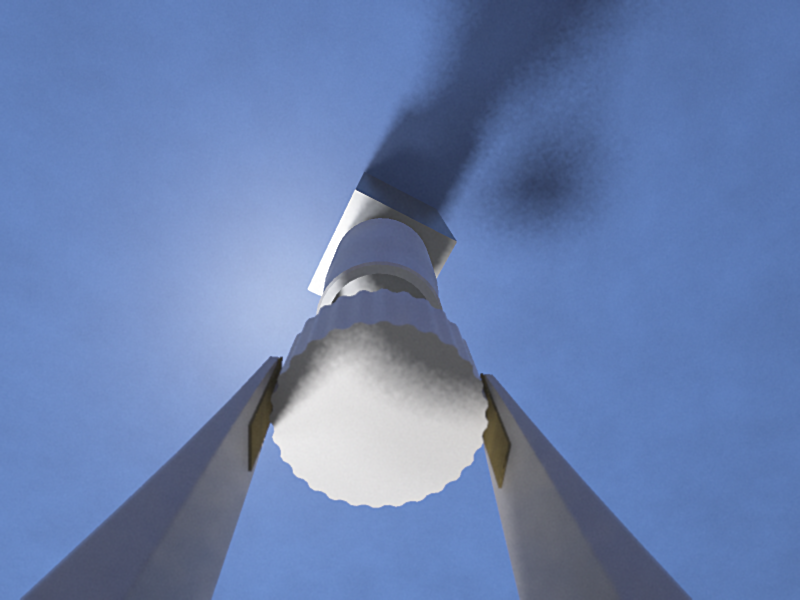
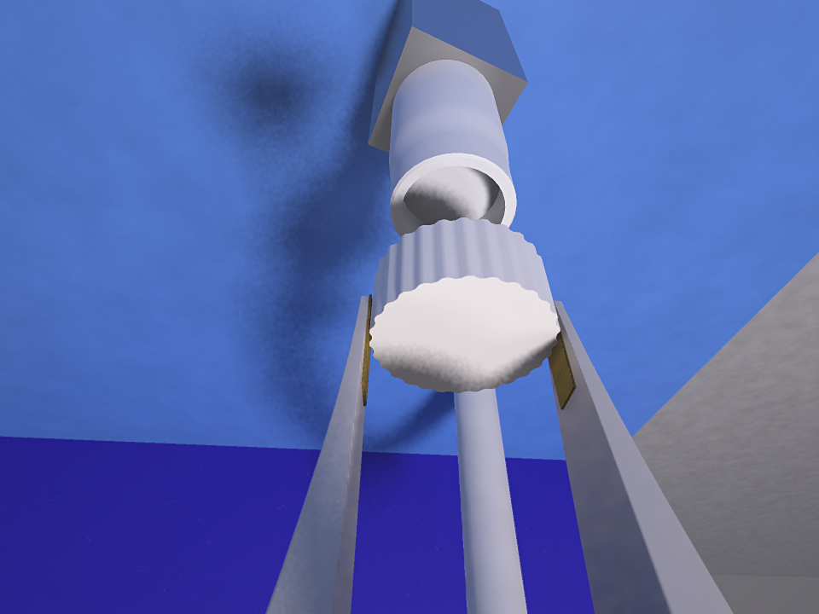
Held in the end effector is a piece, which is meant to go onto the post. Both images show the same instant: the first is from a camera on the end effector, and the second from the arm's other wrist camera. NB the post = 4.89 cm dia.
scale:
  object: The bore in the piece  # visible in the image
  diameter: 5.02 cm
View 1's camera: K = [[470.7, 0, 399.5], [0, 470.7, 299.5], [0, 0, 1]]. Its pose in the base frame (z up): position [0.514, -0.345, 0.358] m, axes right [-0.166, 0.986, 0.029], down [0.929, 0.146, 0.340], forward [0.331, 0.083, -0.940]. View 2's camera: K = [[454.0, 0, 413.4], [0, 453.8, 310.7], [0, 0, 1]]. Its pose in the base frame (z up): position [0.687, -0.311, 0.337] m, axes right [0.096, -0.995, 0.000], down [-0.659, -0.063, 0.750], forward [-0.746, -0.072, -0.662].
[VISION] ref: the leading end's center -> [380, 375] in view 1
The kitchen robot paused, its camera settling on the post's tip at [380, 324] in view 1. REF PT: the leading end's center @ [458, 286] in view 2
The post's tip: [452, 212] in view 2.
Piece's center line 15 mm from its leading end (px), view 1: [379, 403]
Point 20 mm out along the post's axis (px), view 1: [379, 346]
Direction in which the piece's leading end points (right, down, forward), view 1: [-0.03, -0.34, 0.94]
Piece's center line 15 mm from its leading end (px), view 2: [461, 321]
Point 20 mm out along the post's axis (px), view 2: [456, 246]
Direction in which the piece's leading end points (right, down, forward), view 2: [0.00, -0.75, 0.66]
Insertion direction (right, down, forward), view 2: [0.00, -0.75, 0.66]
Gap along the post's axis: 40 mm
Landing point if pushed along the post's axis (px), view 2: [451, 212]
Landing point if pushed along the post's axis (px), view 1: [381, 324]

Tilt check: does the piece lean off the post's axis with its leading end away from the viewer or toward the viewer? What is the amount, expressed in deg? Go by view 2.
0°

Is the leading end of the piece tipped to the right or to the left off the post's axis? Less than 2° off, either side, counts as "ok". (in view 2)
ok
